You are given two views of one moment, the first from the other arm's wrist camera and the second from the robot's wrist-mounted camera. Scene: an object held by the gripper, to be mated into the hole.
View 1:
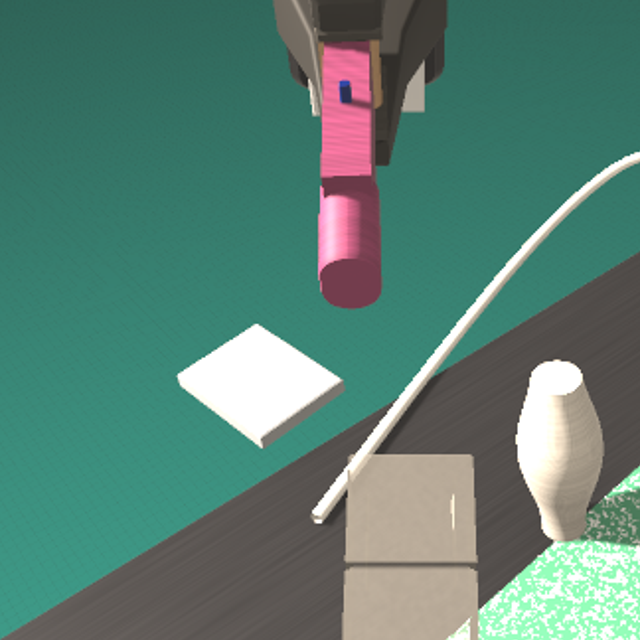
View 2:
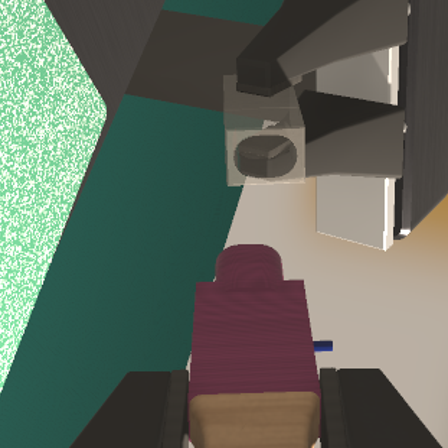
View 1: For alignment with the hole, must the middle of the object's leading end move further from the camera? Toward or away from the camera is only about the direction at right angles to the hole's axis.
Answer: No
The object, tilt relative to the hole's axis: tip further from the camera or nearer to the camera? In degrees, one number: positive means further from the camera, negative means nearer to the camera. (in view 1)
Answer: -1
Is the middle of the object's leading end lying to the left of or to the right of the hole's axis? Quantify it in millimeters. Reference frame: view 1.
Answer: Left, 7.4 mm
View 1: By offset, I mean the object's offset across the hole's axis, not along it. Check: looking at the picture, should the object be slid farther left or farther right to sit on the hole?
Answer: Farther right
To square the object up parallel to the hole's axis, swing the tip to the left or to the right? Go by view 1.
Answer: Left
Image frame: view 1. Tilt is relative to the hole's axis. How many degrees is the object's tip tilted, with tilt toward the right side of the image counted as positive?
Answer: 2°
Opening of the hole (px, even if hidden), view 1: (410, 486)
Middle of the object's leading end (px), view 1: (350, 284)
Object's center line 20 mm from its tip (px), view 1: (350, 164)
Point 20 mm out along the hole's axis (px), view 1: (410, 328)
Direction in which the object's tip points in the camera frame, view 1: [0.03, 0.82, -0.57]
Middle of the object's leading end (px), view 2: (248, 263)
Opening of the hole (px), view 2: (265, 156)
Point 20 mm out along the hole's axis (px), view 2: (271, 198)
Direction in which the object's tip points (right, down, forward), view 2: [-0.06, -0.34, 0.94]
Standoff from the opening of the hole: 29.5 mm
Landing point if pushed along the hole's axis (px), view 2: (243, 191)
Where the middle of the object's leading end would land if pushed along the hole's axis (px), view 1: (342, 503)
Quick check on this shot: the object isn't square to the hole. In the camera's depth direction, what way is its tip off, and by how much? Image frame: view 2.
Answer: Toward the camera, 2°
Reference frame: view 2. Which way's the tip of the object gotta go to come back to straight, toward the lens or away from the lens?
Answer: Away
